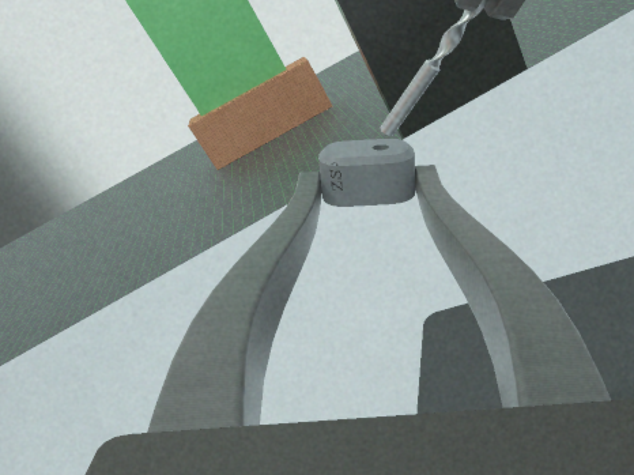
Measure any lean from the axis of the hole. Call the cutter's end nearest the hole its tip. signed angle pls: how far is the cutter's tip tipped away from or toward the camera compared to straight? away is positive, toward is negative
+16°
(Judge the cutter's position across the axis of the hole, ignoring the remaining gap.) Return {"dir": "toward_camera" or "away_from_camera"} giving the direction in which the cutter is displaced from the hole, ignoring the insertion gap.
{"dir": "toward_camera"}
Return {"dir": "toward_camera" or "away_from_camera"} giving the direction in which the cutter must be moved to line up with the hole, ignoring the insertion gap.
{"dir": "away_from_camera"}
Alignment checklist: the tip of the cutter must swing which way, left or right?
right
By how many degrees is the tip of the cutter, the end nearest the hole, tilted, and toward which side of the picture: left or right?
33° to the left
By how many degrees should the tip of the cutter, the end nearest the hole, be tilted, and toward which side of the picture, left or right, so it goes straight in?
33° to the right
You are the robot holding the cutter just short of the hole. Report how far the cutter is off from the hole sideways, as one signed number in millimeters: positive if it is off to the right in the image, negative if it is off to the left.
+2 mm
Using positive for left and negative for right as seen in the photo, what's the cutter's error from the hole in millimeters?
-2 mm
